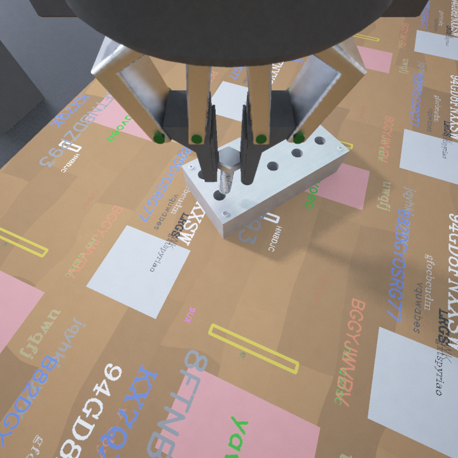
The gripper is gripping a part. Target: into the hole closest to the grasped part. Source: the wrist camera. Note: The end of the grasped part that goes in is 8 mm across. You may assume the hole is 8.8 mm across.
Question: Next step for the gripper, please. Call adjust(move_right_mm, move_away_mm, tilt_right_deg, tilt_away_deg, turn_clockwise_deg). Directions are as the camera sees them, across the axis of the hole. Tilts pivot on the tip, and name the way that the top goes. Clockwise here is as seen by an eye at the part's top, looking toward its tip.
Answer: adjust(-3.8, 1.0, -5, 6, 0)

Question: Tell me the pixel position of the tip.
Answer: [224, 189]

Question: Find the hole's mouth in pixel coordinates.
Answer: [219, 195]

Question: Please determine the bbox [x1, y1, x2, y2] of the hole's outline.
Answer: [213, 189, 225, 200]

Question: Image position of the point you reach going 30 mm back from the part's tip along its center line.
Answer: [228, 161]

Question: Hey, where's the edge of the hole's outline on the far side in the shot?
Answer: [219, 189]

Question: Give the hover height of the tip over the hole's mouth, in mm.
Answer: 8 mm

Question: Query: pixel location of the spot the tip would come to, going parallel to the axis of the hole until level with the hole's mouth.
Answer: [225, 196]
